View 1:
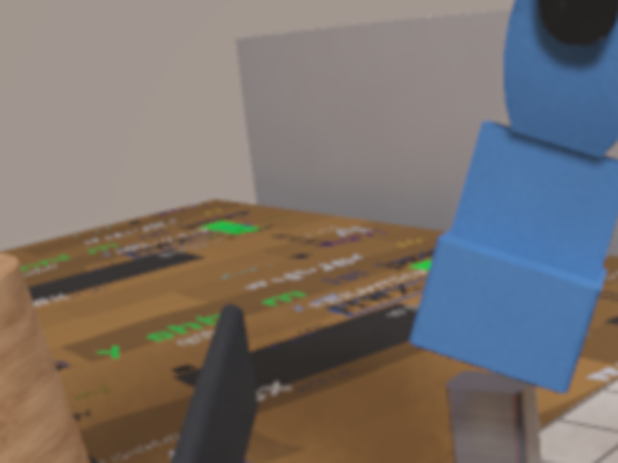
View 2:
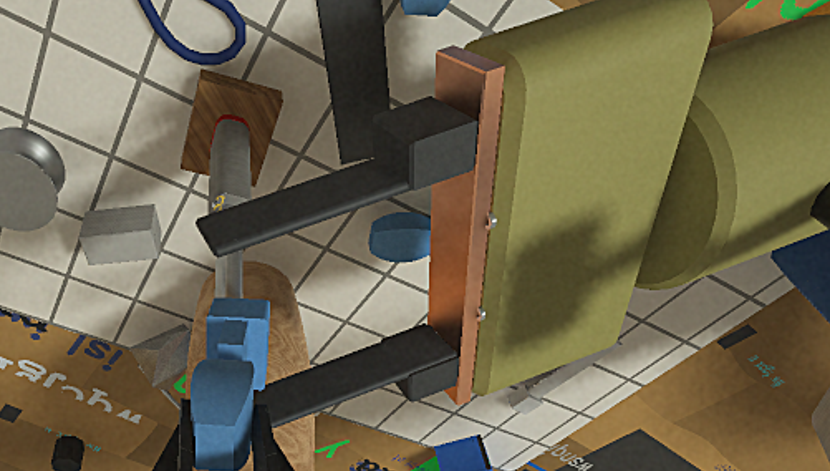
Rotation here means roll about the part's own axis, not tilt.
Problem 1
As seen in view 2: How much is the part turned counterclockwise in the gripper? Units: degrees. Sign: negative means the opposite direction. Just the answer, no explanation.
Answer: 6.6
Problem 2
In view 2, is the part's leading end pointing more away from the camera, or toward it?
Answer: Away
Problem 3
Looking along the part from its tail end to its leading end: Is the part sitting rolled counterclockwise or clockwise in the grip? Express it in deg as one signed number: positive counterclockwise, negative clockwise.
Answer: 6.6
